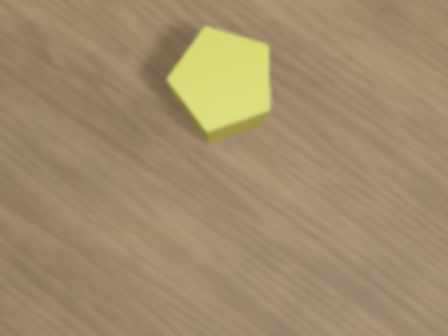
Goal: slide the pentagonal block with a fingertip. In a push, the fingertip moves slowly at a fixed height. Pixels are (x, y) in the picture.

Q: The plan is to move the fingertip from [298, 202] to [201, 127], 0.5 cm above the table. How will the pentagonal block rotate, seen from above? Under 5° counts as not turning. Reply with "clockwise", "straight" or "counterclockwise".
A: clockwise
